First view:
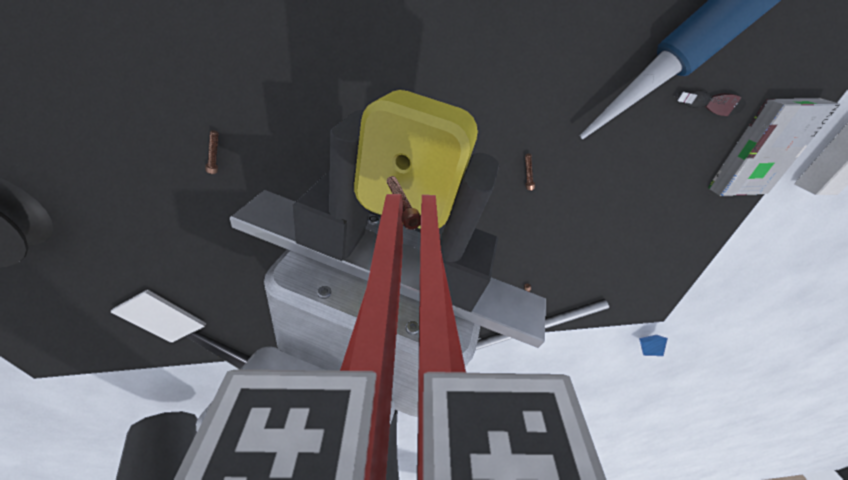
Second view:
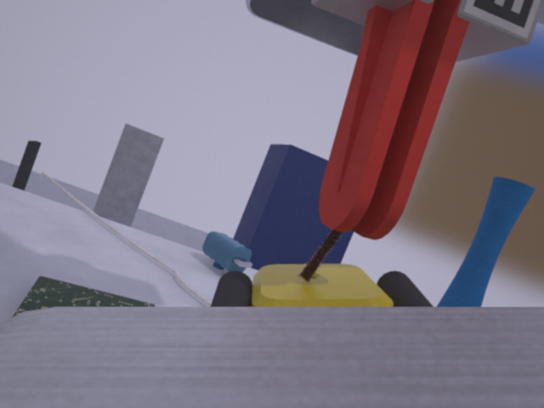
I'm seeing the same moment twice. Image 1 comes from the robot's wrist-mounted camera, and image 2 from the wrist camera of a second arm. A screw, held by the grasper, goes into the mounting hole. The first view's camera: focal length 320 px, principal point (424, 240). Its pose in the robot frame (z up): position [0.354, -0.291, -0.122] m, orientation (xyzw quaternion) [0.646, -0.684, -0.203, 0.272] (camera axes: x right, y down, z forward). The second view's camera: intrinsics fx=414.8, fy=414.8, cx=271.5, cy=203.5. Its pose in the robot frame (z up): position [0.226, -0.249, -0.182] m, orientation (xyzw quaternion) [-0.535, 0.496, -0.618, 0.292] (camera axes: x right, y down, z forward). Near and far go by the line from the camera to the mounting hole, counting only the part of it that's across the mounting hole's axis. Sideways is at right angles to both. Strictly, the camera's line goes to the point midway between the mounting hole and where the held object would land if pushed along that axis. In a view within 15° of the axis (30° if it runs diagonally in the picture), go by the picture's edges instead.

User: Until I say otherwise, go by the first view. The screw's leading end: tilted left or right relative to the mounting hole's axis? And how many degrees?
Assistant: 31° left

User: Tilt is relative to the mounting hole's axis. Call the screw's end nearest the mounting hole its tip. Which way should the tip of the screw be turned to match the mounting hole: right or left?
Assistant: Right

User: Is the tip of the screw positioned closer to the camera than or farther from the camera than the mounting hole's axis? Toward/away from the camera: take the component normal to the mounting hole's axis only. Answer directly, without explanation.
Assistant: farther

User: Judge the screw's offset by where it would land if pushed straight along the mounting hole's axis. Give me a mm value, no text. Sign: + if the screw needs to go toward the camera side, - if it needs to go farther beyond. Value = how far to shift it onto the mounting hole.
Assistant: 5.7
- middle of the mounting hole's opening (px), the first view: (402, 163)
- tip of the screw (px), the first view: (391, 180)
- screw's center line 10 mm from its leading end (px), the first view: (401, 200)
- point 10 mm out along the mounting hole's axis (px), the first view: (388, 178)
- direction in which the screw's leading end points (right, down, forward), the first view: [-0.33, -0.63, 0.71]
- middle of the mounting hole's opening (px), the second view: (308, 275)
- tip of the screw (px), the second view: (303, 278)
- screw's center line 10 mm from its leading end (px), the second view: (329, 242)
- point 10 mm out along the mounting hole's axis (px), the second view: (308, 234)
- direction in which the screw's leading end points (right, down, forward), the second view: [-0.57, 0.82, 0.04]
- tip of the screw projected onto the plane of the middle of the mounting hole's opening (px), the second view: (303, 282)
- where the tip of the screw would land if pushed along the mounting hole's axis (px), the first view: (392, 179)
